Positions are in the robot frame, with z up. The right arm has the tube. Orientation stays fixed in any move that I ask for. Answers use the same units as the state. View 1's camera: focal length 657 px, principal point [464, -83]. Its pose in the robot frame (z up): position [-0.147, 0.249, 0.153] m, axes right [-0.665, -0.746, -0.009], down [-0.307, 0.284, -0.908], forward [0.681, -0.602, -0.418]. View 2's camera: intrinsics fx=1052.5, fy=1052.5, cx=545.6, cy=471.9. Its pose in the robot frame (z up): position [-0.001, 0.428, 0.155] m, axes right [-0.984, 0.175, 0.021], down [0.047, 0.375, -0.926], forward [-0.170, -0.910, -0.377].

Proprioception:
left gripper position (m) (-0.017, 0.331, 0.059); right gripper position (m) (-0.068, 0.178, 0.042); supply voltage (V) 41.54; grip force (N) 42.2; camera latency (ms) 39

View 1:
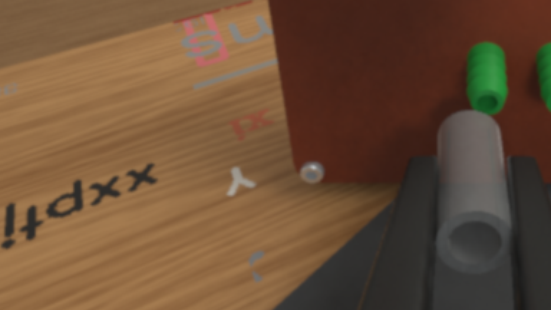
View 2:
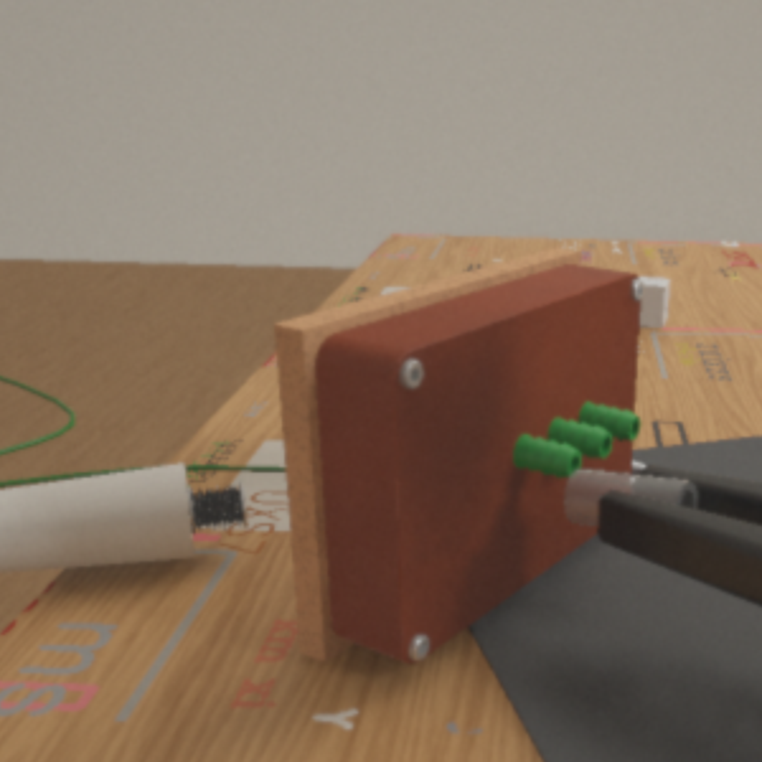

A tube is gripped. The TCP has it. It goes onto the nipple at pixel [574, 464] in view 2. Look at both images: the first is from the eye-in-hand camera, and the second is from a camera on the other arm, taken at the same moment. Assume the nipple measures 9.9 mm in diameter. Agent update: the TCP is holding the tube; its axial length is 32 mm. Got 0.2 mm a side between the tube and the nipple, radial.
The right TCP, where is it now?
(-0.068, 0.178, 0.042)
